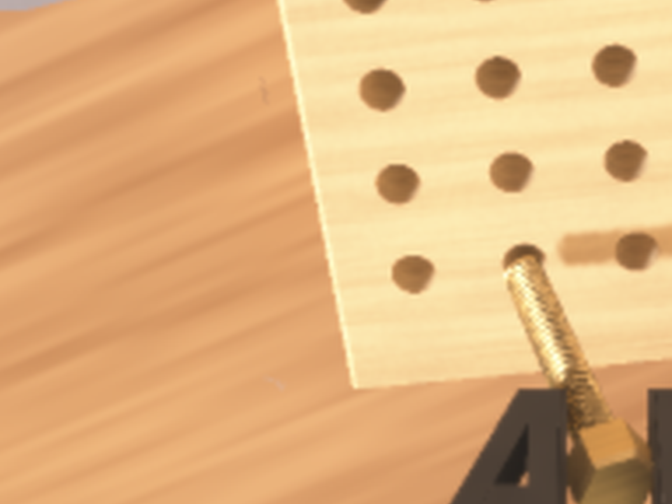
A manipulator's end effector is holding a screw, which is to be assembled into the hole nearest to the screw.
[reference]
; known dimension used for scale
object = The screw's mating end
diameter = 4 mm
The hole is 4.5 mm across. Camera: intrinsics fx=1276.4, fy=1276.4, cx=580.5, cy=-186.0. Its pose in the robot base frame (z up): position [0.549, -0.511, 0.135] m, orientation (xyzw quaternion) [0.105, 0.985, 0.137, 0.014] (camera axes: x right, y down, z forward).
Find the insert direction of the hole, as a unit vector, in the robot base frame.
[0.00, 0.00, -1.00]
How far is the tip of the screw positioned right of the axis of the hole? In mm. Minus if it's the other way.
-0.1
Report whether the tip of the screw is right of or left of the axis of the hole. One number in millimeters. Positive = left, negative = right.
0.1
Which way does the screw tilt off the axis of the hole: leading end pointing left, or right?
left
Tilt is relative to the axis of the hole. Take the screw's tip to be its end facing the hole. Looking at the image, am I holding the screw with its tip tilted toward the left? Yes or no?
Yes
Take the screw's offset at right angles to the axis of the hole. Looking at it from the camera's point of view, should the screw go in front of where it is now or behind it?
behind
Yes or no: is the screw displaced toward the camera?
Yes
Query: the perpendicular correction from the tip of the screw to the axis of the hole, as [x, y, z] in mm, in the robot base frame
[0.2, 0.8, 0.0]
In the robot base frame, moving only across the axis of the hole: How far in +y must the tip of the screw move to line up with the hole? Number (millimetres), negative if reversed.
0.8
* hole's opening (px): [525, 263]
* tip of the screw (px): [523, 273]
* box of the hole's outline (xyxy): [502, 243, 547, 282]
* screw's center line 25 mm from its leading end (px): [606, 461]
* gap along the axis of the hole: 2.9 mm
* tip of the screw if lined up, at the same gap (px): [523, 281]
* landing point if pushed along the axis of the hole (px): [525, 255]
